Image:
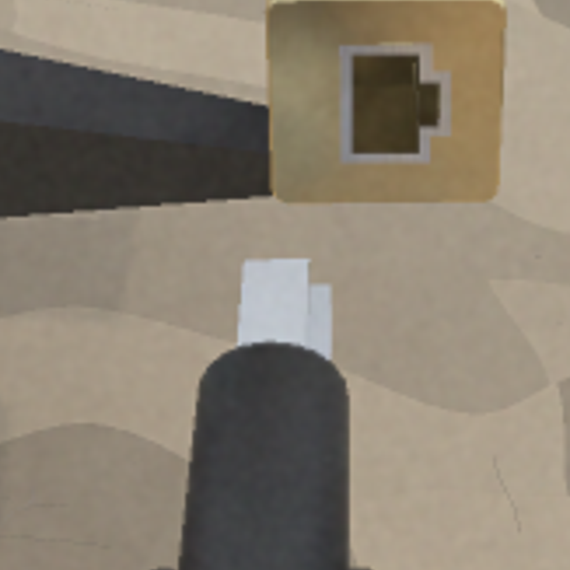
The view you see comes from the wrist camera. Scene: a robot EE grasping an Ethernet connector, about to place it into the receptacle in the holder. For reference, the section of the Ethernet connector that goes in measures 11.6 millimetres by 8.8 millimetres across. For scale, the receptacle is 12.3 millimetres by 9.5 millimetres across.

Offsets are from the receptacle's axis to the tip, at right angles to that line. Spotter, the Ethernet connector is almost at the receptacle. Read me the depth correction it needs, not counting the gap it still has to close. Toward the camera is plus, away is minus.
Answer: +15 mm
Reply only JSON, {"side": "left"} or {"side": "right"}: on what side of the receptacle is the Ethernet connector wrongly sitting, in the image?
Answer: {"side": "left"}
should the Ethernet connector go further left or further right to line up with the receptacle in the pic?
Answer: further right
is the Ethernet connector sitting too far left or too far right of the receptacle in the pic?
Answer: too far left
